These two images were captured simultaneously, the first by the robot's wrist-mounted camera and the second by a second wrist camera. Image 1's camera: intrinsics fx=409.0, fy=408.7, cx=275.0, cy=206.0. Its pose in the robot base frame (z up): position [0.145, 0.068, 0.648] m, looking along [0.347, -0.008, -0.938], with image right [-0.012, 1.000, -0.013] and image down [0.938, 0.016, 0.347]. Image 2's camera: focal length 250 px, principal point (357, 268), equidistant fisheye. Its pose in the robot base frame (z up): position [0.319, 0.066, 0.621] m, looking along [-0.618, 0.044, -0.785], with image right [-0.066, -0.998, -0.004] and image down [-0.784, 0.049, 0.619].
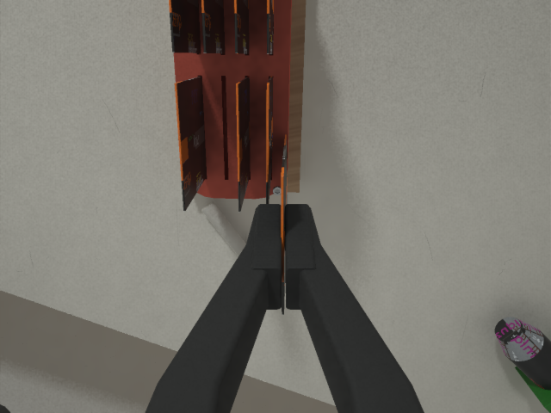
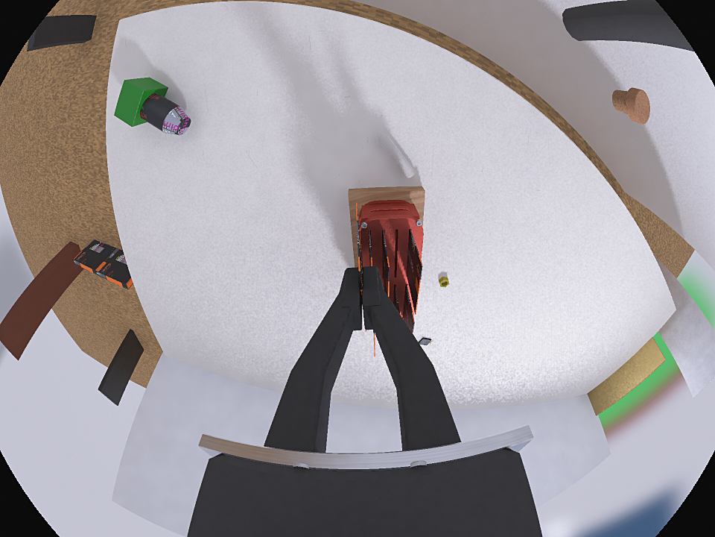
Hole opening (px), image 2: (396, 254)
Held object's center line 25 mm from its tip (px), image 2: (360, 247)
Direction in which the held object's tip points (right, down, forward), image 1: [0.04, -0.33, 0.94]
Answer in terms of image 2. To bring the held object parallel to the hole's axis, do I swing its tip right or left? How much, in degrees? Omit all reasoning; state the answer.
Right, 1°
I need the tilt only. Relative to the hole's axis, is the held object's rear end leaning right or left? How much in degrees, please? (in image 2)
Right, 1°
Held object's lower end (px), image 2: (359, 231)
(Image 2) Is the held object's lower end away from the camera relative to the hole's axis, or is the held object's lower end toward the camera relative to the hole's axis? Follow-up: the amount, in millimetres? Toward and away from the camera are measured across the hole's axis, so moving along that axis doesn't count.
Toward, 31 mm
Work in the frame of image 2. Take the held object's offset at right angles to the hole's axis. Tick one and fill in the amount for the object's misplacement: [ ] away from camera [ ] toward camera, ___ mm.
Toward camera, 31 mm
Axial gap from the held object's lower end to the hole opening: 2 mm
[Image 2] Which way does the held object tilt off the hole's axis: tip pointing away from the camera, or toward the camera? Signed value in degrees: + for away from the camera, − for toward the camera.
-1
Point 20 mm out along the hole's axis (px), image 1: (219, 136)
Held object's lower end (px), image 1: (286, 183)
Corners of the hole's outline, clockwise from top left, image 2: (395, 229), (398, 229), (396, 277), (394, 277)
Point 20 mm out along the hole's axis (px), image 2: (398, 268)
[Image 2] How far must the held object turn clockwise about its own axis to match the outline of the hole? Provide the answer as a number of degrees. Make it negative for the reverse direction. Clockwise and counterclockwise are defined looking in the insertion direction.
1
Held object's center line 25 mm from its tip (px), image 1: (285, 197)
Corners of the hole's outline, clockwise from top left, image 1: (221, 75), (225, 75), (228, 179), (224, 179)
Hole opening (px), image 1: (225, 129)
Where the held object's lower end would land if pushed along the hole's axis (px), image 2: (359, 230)
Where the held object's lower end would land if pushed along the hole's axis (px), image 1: (286, 182)
